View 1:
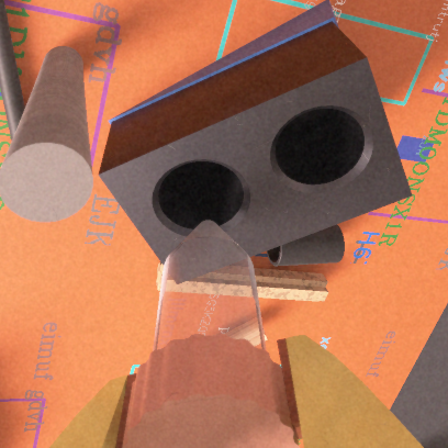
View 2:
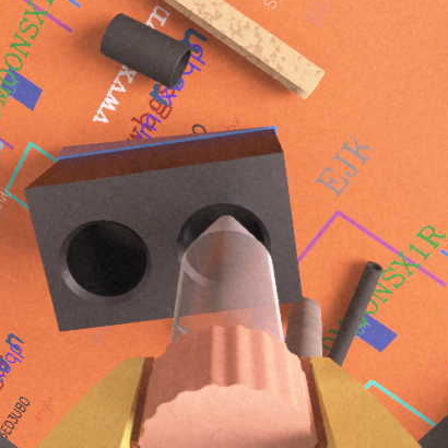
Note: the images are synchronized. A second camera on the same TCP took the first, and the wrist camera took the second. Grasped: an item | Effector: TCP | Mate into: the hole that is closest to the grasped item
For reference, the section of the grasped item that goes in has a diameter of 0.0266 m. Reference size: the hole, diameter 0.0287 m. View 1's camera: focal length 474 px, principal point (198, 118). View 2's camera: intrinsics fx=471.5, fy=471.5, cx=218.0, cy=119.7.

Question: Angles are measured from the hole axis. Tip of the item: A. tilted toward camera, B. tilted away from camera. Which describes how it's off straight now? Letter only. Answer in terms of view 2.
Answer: A
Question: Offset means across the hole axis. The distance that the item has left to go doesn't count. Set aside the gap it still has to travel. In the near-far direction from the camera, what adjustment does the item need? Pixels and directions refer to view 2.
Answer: Move it farther from the camera.
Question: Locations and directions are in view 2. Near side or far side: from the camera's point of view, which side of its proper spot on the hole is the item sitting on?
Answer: Near side
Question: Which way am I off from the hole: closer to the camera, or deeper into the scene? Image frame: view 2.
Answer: Closer to the camera.
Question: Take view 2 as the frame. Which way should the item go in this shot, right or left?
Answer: It should go left.
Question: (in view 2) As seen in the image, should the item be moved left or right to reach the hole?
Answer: Left
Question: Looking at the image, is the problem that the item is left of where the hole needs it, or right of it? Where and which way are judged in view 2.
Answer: It's right of it.
